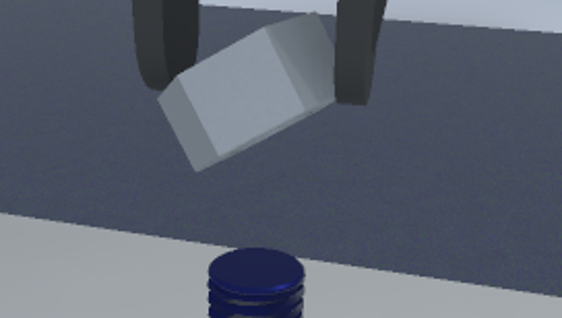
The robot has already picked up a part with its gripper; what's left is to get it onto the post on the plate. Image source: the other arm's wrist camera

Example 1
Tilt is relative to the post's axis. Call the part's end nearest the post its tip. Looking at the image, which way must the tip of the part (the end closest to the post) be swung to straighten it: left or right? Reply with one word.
left
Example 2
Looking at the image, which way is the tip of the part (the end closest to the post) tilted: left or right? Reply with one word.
right
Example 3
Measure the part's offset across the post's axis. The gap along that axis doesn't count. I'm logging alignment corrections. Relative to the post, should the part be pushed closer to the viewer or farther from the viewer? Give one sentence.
It should be pushed closer to the viewer.
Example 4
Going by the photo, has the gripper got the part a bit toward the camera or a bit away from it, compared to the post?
A bit away from the camera, 15 mm.
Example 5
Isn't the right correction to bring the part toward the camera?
Yes
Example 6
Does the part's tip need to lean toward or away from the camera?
It needs to lean away from the camera.
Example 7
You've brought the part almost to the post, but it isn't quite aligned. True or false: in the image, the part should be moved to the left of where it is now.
True
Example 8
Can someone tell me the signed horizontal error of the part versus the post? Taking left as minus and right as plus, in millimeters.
+2 mm
